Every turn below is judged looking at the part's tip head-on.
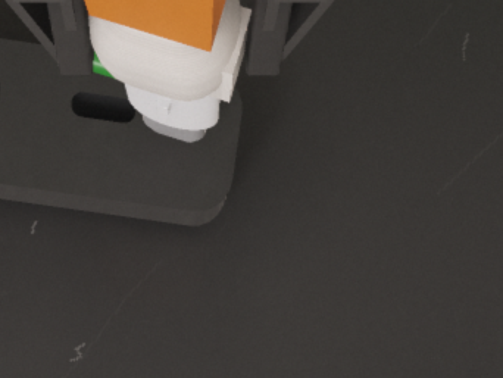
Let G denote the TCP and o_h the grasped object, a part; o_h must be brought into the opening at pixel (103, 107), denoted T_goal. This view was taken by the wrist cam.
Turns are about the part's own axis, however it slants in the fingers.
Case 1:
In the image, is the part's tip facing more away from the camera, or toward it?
away
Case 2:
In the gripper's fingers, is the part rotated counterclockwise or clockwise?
counterclockwise
